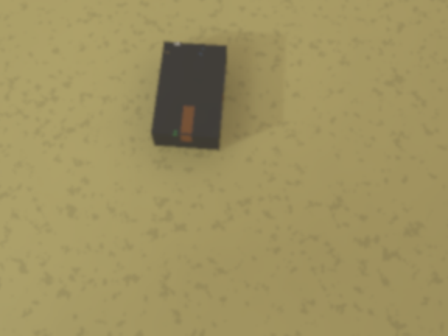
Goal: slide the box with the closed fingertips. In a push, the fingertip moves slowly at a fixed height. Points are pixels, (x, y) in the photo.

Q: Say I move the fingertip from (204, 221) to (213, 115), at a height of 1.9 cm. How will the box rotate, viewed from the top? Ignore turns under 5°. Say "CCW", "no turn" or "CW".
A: CCW
